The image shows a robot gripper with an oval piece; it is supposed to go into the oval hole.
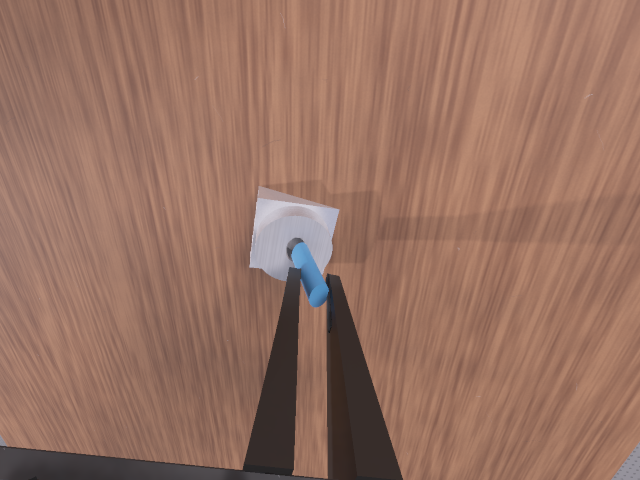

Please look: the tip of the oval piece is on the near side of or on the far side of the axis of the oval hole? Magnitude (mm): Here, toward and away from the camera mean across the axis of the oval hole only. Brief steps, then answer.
Leading end at (299, 253), oval hole at (296, 249)
Gap along the axis ≈ 3.0 mm
Pushed straight in, it lands at (299, 250)
Its miss has a component of 0.8 px to the far side
Scale that way ≈ 1.64 px/mm
Offset = 0.8 / 1.64 = 0.5 mm
Answer: 0.5 mm to the far side

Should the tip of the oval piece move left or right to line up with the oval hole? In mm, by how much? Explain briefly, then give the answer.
Leading end at (299, 253), oval hole at (296, 249)
Gap along the axis ≈ 3.0 mm
Pushed straight in, it lands at (299, 250)
Its miss has a component of 3.4 px right
Scale that way ≈ 1.93 px/mm
Offset = 3.4 / 1.93 = 1.8 mm
Answer: 1.8 mm left

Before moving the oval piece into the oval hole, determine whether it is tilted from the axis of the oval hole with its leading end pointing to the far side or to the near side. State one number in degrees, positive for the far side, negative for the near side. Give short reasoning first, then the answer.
If it were straight, the oval piece would be seen about 33° from end-on
It's seen about 36° from end-on
Its rear end leans 36 - 33 = 3° to the far side, so its leading end points to the near side
Answer: -3

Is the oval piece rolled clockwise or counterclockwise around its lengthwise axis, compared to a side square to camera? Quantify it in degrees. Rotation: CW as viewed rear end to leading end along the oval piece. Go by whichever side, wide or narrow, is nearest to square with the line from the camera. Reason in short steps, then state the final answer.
Across its leading end, its midline runs from (291, 252) to (307, 253)
Square to the camera, that would run from (292, 256) to (307, 249)
So it's rolled about 31° clockwise
Answer: 31° clockwise

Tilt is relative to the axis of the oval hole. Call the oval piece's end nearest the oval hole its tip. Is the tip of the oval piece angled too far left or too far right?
Too far left

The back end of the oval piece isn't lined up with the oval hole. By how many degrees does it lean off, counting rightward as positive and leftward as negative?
+10°

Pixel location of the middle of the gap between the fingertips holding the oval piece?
(313, 274)

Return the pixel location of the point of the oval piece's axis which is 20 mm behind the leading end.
(310, 276)

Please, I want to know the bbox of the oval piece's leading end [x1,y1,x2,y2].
[291, 242, 308, 263]

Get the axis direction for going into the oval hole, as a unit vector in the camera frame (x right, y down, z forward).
[-0.12, -0.50, 0.86]

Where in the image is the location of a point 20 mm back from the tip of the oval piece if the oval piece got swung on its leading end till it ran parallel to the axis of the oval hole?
(302, 276)
